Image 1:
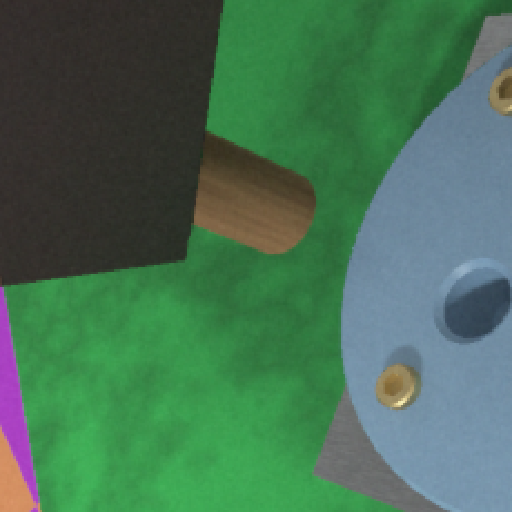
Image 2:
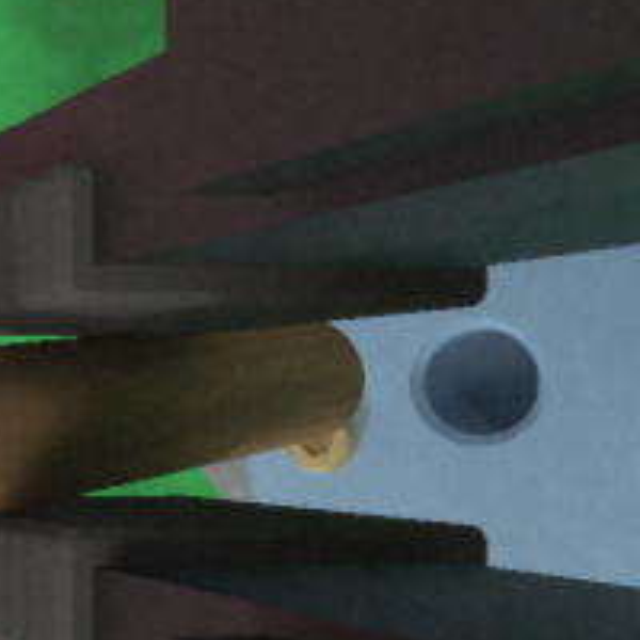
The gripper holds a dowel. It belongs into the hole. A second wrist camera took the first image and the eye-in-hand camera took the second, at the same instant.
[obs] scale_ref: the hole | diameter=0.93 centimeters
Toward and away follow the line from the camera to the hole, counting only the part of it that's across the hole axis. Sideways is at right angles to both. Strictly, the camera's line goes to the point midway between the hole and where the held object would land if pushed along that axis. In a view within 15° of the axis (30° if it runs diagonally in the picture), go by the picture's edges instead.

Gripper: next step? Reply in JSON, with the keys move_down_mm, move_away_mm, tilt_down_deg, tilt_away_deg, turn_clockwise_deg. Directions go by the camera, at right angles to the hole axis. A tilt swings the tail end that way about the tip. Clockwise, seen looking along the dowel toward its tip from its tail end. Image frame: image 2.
{"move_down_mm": 1.1, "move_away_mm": -1.1, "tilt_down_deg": -3, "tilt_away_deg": 0, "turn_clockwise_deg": 0}
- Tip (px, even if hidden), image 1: [287, 216]
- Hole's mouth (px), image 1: [472, 301]
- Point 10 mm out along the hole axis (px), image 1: [427, 279]
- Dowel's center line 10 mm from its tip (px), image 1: [227, 190]
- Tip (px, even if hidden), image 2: [304, 378]
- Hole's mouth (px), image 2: [477, 382]
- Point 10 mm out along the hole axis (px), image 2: [438, 384]
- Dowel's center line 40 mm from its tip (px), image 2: [12, 425]
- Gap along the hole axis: 34.7 mm
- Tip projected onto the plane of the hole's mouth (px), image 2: [462, 371]
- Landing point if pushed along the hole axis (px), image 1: [462, 300]

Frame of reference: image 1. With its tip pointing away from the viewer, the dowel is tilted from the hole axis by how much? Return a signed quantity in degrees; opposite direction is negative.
2
